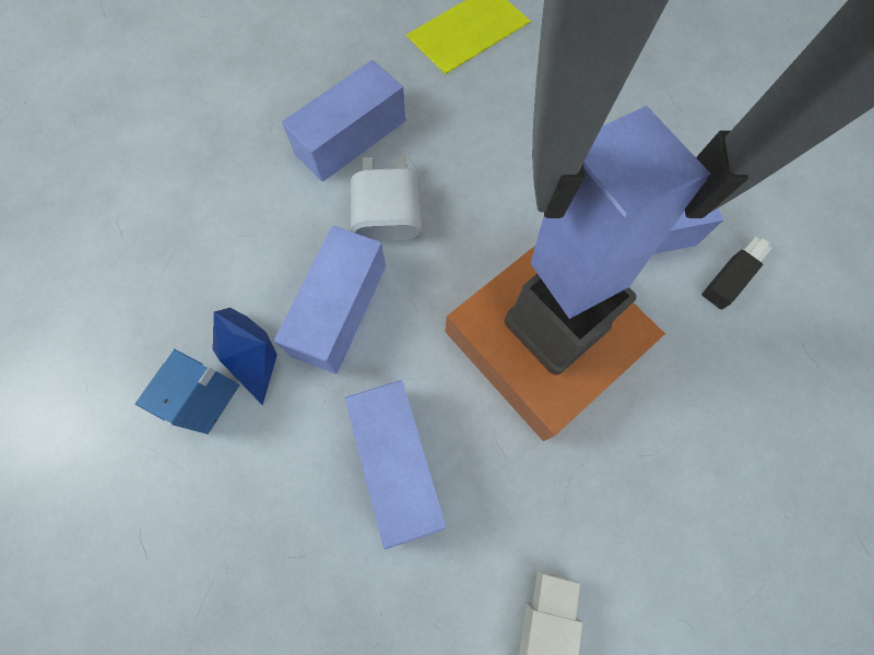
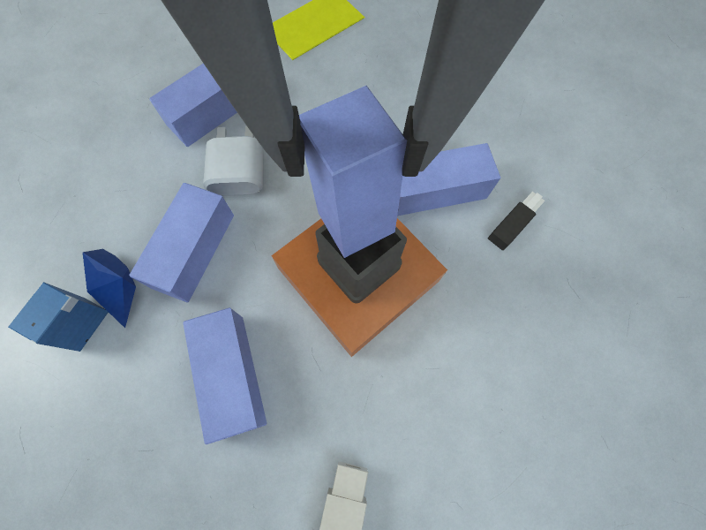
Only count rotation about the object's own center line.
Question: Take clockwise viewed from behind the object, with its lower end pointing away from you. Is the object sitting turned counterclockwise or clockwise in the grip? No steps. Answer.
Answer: counterclockwise
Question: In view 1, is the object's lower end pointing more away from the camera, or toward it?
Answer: away
